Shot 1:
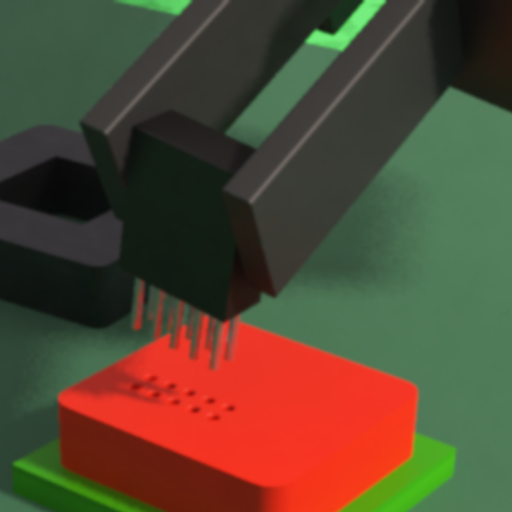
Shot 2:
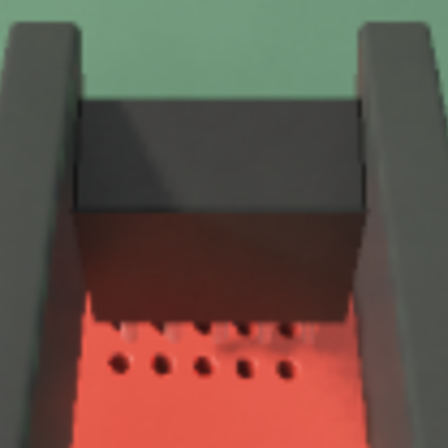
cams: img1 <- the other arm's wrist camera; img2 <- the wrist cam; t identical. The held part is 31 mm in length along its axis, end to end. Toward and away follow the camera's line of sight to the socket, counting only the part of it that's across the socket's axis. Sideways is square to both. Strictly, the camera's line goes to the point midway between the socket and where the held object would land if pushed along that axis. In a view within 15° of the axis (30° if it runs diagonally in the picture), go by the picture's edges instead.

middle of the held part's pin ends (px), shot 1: (181, 342)
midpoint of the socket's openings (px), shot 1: (181, 397)
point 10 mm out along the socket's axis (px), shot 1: (182, 333)
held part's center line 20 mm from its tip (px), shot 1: (197, 216)
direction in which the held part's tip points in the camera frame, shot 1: [-0.15, 0.80, 0.58]
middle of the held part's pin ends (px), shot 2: (219, 312)
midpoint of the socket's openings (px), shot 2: (205, 344)
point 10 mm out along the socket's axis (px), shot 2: (221, 308)
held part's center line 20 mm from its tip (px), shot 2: (219, 217)
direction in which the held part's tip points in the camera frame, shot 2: [0.00, 0.53, 0.85]
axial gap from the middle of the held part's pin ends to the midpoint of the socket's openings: 8.7 mm
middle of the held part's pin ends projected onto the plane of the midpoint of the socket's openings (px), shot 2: (205, 343)
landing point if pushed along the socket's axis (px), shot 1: (181, 397)

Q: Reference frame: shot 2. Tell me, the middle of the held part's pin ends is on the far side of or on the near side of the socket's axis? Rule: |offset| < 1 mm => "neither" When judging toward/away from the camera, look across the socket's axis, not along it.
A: neither

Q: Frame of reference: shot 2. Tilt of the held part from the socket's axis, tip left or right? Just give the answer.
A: right

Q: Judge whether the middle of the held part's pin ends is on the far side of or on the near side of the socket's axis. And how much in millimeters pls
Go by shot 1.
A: 0.1 mm to the near side
